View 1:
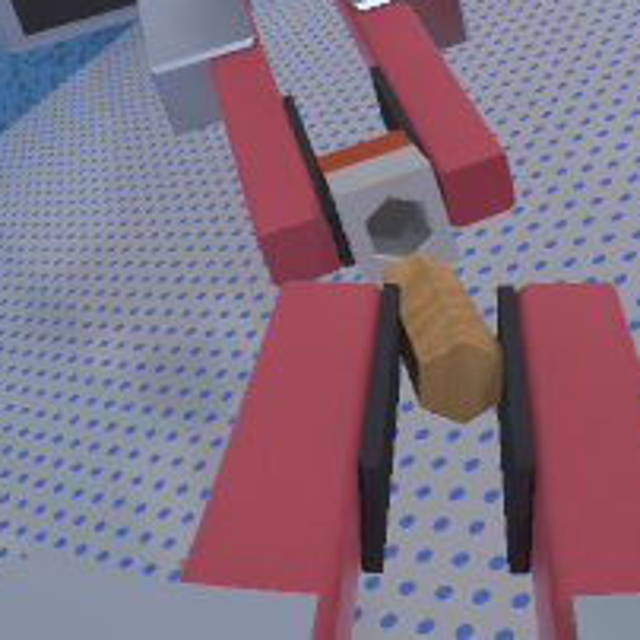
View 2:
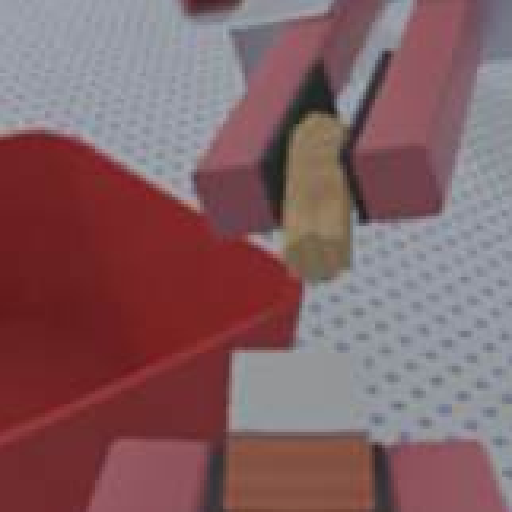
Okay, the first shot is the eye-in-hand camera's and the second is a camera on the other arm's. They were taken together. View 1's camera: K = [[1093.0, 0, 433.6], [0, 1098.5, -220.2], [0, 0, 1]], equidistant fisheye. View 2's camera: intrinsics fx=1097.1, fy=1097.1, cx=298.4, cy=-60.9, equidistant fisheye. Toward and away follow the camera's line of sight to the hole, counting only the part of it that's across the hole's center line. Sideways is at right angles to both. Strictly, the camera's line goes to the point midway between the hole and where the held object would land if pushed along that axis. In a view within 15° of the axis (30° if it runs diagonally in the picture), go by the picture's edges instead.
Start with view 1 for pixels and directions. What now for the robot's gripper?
Swing the gripped component's tail end 3° further from the camera, pivoting on its leading end. Roll it 17° anticlockwise, as seen from its tail end. Shift the gripped component 2.0 mm to the right and 2.0 mm further from the camera. Then guide it straight in.
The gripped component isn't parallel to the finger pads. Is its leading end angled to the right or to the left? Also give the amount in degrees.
left, 11°
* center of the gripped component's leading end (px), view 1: (417, 286)
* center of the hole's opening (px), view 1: (399, 229)
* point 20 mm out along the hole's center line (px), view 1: (430, 277)
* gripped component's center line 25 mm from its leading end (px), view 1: (455, 366)
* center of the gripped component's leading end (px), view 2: (316, 259)
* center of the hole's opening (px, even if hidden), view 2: (298, 400)
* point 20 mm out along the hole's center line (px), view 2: (298, 292)
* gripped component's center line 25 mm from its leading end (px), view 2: (321, 152)
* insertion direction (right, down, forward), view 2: [0.00, 0.37, -0.93]
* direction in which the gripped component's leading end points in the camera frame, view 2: [-0.04, 0.41, -0.91]
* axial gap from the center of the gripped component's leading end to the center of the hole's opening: 25.0 mm
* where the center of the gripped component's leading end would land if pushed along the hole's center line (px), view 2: (319, 391)
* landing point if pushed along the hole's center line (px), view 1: (381, 225)
